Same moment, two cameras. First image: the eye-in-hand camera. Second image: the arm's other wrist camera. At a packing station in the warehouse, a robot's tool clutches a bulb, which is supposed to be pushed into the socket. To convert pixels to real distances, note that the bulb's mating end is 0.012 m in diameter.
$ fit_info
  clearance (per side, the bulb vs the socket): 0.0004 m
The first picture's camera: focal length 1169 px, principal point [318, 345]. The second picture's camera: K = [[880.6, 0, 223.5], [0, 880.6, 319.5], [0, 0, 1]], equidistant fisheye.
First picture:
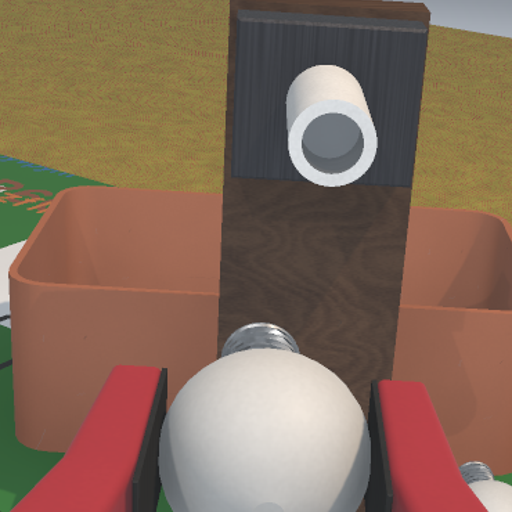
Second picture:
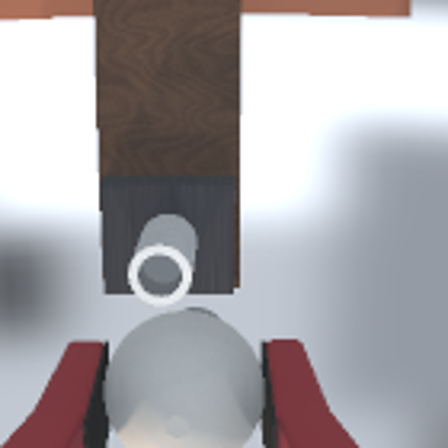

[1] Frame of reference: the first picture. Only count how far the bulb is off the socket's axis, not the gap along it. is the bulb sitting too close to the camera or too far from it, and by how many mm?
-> too far from the camera, 11.1 mm

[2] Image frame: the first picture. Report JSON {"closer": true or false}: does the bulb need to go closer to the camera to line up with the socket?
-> {"closer": true}

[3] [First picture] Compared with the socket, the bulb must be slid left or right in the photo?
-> Right

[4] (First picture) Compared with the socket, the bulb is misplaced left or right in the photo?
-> Left

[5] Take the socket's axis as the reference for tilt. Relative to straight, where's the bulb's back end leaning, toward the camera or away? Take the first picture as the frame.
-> It's leaning away from the camera.

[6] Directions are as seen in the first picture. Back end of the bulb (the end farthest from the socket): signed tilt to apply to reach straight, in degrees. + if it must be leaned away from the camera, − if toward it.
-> -2°
